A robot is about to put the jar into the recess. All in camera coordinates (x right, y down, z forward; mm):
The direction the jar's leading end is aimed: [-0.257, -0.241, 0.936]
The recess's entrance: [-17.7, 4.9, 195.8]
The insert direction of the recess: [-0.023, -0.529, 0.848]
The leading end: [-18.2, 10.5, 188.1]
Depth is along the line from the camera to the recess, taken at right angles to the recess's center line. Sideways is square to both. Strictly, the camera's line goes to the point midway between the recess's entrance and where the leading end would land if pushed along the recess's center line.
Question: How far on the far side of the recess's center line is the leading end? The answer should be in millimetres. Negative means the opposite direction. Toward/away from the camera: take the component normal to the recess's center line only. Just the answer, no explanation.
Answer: 0.8
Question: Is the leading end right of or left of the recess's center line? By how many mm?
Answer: 0.6 mm left
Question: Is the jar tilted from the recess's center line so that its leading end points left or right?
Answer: Left
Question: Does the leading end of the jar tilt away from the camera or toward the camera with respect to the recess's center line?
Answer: Away
